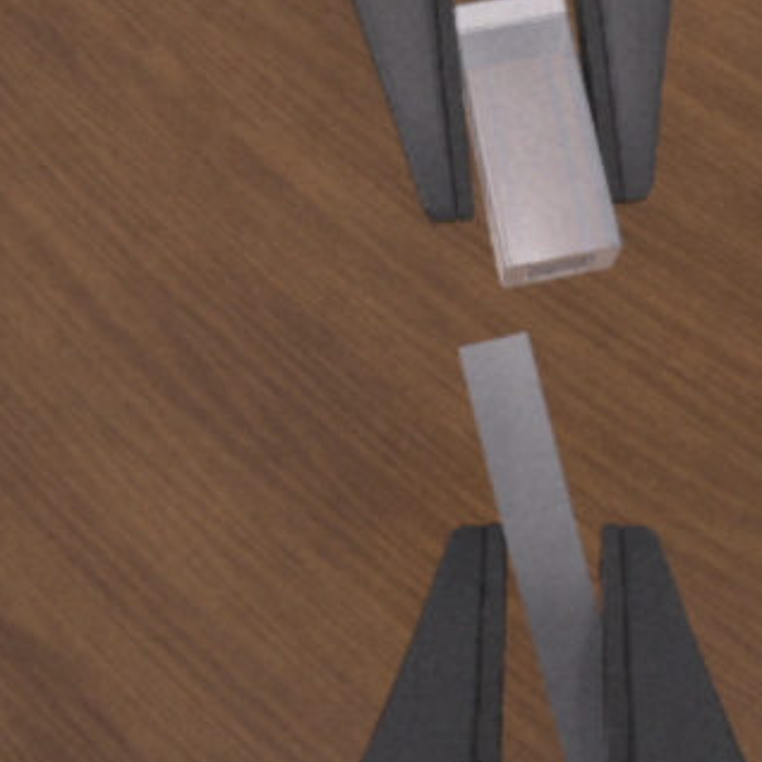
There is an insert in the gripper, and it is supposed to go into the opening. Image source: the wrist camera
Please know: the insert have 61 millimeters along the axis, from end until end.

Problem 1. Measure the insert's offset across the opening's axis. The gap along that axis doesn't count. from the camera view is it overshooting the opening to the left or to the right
to the left
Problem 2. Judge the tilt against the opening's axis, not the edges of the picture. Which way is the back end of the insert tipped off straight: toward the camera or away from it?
The back end is tipped away from the camera.
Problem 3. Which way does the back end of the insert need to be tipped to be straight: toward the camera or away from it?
The back end needs to be tipped toward the camera.
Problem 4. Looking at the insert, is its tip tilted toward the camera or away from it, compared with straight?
toward
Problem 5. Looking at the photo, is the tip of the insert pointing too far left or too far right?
It's pointing too far left.
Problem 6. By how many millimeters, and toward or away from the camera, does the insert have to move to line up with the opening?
10 mm away from the camera.
